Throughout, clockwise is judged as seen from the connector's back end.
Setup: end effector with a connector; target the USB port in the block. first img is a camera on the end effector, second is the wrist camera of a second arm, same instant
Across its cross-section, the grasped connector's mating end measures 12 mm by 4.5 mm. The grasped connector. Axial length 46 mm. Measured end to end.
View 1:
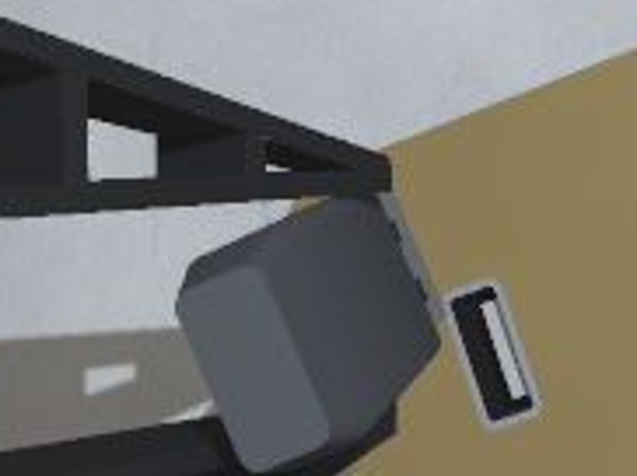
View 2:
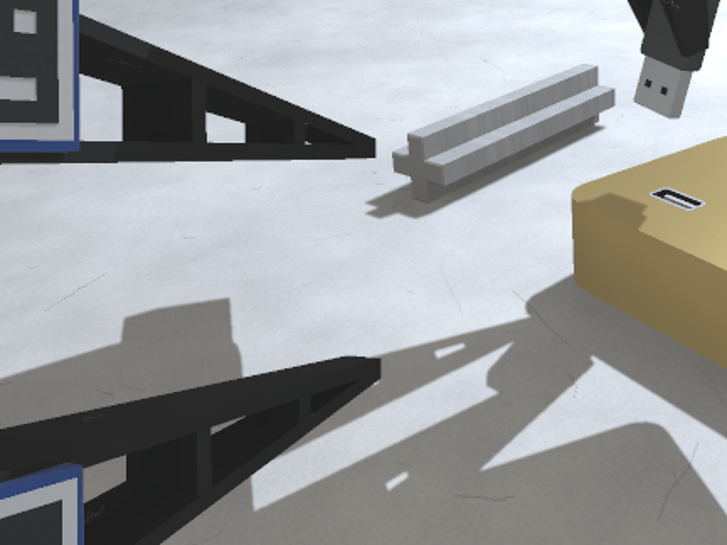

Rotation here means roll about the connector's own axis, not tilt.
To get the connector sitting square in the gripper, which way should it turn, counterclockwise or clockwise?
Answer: Clockwise
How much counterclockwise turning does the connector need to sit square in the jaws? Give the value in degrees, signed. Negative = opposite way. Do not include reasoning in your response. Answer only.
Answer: -22
